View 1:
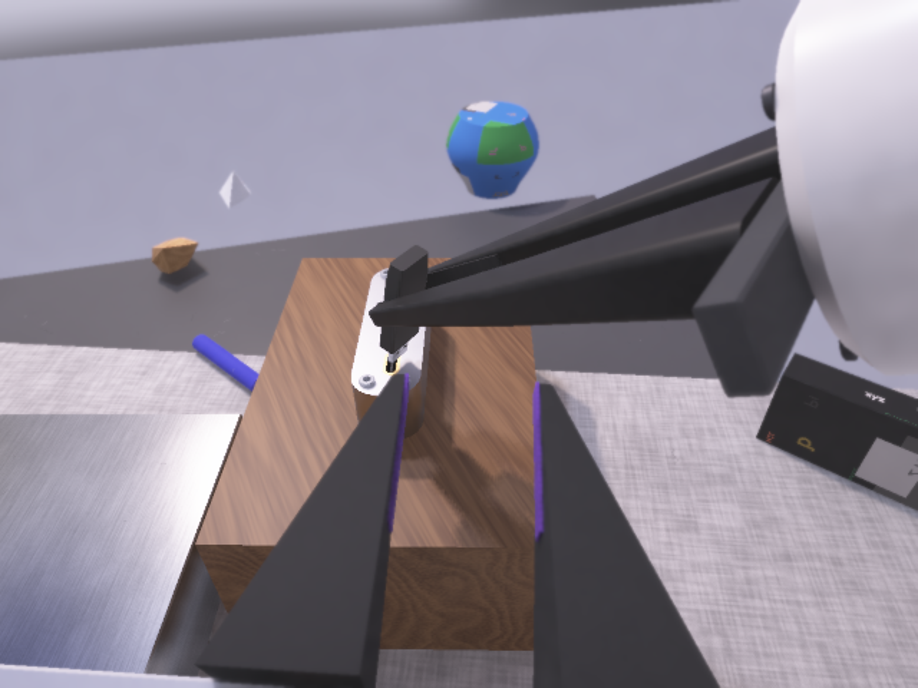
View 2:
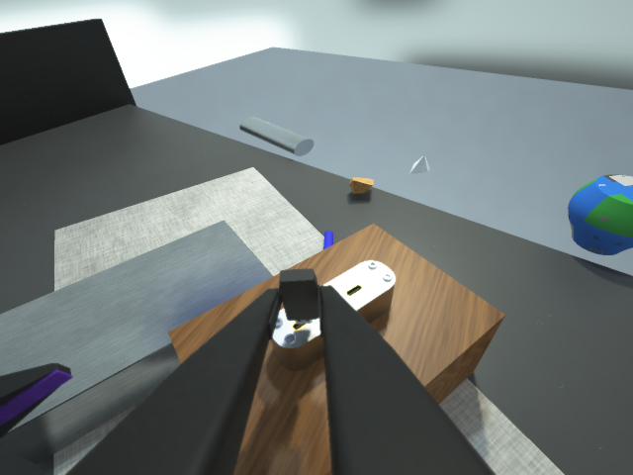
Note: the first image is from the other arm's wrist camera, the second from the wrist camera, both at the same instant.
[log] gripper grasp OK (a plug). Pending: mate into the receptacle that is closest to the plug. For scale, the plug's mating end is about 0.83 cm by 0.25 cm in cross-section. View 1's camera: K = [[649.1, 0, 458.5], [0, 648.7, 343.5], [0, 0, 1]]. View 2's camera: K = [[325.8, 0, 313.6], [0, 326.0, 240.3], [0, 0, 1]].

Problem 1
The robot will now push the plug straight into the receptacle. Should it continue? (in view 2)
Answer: Not yet. Swing the plug's top 11° away from the viewer, pivoting on its leading end. Roll it 34° anticlockwise, as seen from its top. Move the plug 1.1 mm to the left and 1.7 mm away from the viewer. Then slide it straight in.
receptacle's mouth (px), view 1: [391, 363]
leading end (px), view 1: [397, 354]
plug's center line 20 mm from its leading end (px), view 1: [403, 308]
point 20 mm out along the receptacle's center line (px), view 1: [386, 313]
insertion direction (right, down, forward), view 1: [0.01, 0.77, 0.64]
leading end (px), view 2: [304, 321]
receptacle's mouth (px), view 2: [301, 323]
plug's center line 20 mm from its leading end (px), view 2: [300, 300]
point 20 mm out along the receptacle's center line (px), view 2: [298, 294]
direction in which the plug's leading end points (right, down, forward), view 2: [0.04, 0.61, 0.79]
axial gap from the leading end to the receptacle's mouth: 3.5 mm
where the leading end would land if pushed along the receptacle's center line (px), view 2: [304, 325]
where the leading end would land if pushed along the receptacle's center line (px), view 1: [398, 363]
